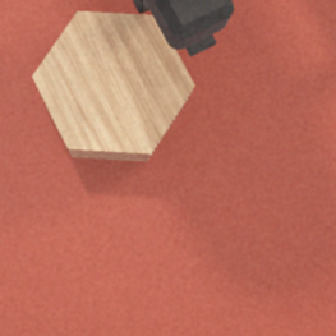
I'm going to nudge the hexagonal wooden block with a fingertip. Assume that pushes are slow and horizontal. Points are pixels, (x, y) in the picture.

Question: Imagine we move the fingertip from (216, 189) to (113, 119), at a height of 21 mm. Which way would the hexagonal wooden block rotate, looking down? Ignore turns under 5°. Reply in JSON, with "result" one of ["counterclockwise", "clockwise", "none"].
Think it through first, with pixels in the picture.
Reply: In the picture, it goes mostly left.
The center of mass is at (113, 88).
The push's line passes below the center of mass.
Pushing left, below the center of mass, turns it clockwise.
Answer: {"result": "clockwise"}
